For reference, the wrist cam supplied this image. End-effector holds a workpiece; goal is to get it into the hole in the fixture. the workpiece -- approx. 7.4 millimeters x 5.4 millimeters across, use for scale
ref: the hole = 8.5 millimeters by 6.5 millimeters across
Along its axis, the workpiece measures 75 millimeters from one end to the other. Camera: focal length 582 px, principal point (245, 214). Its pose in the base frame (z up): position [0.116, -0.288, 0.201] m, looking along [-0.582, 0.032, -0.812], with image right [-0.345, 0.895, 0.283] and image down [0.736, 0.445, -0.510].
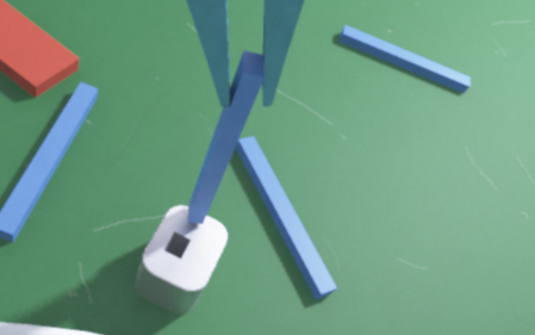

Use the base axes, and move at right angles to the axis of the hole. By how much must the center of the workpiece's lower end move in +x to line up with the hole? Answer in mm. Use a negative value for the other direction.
14

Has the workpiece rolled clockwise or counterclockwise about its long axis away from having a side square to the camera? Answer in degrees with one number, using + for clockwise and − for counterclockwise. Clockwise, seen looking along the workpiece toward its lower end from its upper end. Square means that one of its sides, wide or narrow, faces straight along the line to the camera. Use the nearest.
-15

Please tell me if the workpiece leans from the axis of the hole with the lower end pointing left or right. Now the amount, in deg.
right, 1 deg

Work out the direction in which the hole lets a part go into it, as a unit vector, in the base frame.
[0.00, 0.00, -1.00]

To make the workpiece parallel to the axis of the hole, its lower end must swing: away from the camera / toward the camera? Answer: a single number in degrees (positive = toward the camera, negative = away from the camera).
2

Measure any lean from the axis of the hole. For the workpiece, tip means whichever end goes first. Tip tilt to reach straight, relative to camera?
2° toward the camera.

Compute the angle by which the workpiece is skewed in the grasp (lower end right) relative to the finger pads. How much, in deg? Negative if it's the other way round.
-15

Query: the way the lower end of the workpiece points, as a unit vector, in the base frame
[-0.04, 0.01, -1.00]

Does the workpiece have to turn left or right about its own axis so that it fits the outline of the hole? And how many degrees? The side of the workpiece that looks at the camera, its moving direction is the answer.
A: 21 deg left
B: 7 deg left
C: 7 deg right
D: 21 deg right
A

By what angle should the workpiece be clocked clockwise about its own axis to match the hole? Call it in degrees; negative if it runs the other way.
21

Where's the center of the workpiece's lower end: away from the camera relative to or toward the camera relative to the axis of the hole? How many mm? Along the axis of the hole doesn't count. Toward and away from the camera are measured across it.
away, 14 mm

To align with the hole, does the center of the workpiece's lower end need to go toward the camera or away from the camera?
toward

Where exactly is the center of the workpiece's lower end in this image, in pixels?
(195, 213)

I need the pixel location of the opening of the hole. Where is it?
(177, 245)

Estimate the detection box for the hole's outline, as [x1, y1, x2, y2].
[163, 231, 191, 259]

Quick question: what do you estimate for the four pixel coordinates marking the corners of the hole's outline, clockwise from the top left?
(174, 231), (191, 239), (181, 259), (163, 250)

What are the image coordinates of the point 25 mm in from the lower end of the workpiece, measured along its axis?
(210, 175)

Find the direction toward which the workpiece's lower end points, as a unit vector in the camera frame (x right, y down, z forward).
[-0.26, 0.48, 0.84]

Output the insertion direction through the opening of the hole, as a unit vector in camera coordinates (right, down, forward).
[-0.28, 0.51, 0.81]

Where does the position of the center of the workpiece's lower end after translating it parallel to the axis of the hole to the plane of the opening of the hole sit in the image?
(194, 215)
